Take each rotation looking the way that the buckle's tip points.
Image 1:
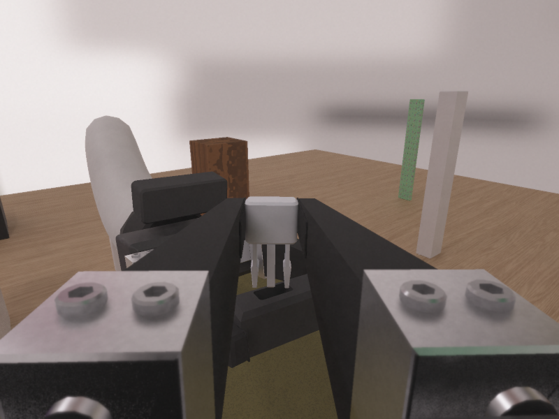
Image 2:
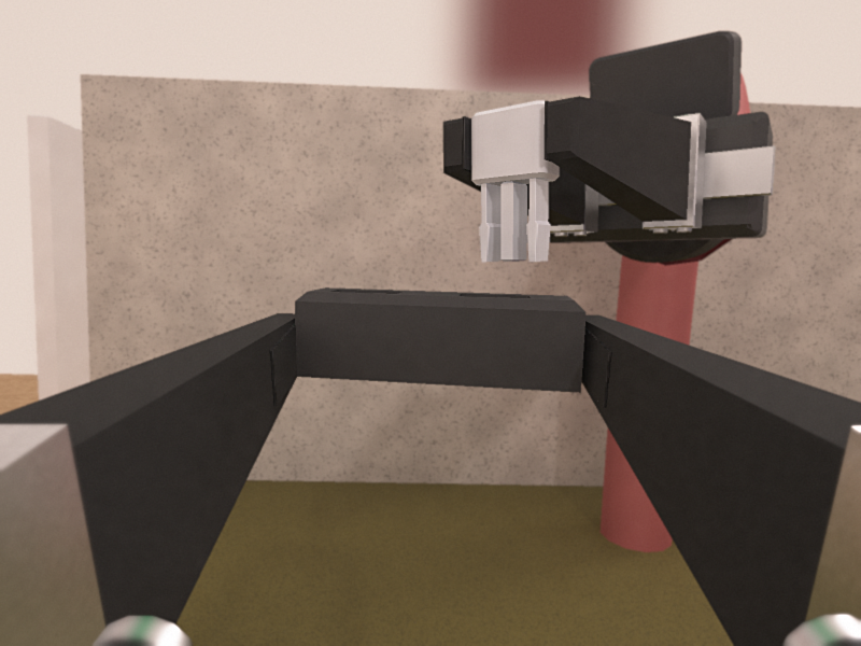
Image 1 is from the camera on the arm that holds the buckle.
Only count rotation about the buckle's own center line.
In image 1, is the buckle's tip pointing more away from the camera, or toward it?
away
